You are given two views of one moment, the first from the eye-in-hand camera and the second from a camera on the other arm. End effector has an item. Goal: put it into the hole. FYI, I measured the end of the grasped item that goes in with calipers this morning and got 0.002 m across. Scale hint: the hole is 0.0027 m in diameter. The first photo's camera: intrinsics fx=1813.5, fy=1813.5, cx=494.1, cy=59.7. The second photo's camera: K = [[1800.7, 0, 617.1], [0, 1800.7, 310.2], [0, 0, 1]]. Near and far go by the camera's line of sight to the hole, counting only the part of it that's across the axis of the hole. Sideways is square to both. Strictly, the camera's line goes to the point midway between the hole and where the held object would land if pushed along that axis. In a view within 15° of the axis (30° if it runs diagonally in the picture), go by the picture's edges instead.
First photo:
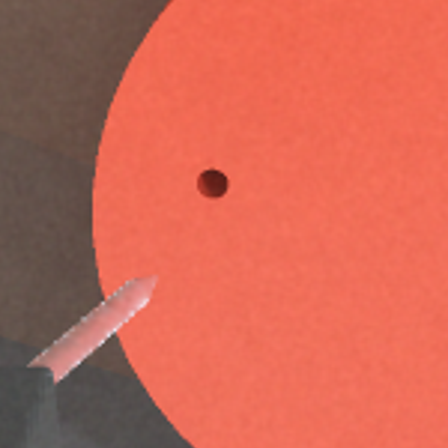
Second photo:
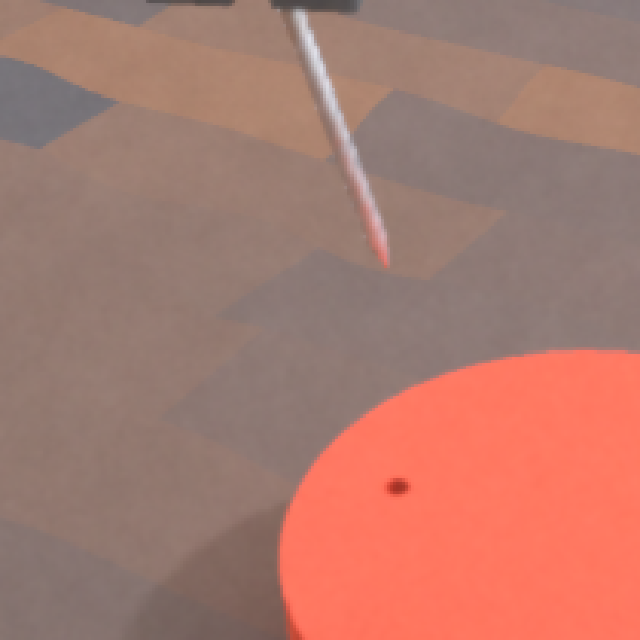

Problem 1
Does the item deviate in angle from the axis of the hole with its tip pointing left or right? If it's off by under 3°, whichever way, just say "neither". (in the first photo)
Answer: Right

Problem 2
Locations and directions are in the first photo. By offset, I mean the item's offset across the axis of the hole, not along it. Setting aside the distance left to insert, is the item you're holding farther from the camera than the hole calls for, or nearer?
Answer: Nearer

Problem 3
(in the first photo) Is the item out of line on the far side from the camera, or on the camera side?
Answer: On the camera side, 2.4 mm.

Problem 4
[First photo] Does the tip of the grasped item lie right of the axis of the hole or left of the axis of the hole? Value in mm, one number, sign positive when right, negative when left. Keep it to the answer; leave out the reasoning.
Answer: -1.1

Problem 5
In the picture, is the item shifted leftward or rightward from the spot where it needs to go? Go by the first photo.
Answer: It's shifted leftward.
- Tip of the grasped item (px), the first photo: (156,276)
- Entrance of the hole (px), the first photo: (212,184)
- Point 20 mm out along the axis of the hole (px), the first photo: (171,280)
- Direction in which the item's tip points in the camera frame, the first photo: [0.26, -0.26, 0.93]
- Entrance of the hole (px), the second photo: (397,486)
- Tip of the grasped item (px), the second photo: (387,266)
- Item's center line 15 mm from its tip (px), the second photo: (336,130)
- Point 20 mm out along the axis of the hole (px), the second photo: (385,328)
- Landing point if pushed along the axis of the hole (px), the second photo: (402,470)
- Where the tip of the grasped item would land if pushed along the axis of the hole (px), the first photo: (210,154)

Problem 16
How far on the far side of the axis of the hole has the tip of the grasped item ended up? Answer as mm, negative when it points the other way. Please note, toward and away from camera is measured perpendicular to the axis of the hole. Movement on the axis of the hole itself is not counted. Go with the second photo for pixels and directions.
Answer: 2.6

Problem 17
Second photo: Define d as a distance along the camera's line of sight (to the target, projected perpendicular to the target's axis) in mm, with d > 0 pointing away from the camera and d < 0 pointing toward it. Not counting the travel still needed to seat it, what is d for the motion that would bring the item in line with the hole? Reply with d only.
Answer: -2.6

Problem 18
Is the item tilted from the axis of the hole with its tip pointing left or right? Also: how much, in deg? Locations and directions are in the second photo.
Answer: 14.1° right

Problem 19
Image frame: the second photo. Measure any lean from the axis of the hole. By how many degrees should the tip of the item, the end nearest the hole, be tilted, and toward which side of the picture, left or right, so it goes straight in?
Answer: 14.1° to the left
